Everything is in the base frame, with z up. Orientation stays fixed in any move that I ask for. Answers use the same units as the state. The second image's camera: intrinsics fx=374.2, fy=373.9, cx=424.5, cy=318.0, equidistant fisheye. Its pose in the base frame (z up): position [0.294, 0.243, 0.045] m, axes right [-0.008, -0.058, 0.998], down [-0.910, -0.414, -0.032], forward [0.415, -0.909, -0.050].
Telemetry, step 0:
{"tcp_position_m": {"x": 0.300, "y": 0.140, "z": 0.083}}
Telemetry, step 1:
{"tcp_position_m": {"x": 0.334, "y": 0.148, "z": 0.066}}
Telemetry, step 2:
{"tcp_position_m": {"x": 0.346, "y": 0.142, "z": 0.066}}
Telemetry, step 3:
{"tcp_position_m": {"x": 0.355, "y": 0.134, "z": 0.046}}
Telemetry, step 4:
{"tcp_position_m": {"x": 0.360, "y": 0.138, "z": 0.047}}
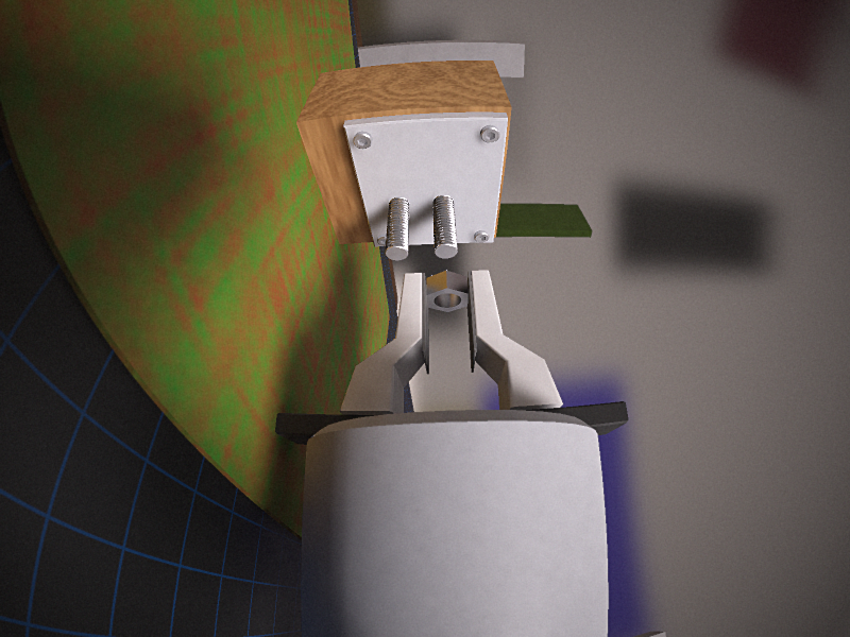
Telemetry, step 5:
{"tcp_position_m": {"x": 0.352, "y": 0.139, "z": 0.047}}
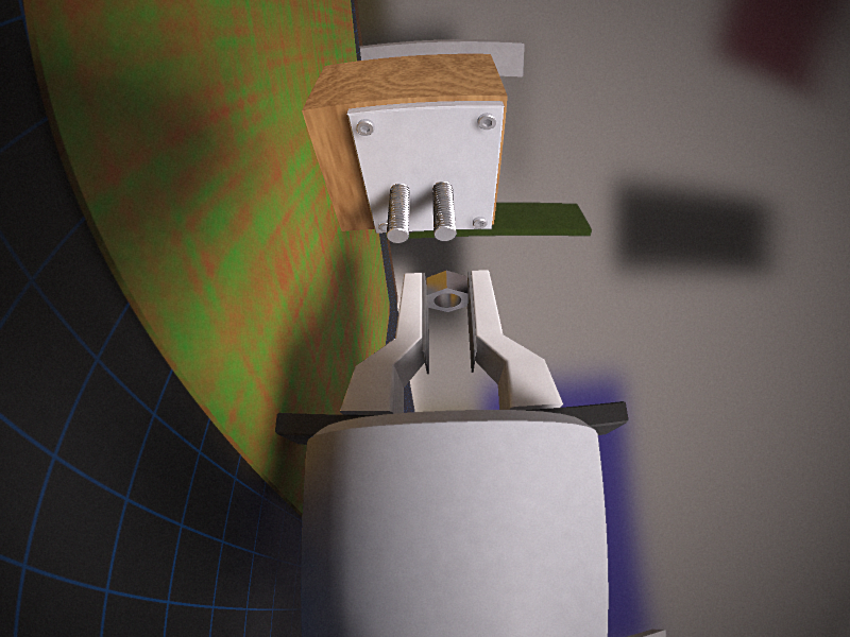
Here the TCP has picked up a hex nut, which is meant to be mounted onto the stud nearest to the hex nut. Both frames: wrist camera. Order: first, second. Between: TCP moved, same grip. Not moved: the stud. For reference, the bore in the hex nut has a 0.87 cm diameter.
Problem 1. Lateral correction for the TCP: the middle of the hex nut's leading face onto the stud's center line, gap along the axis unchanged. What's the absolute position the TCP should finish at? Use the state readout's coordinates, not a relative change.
{"x": 0.352, "y": 0.142, "z": 0.047}
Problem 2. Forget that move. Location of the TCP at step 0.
{"x": 0.300, "y": 0.140, "z": 0.083}
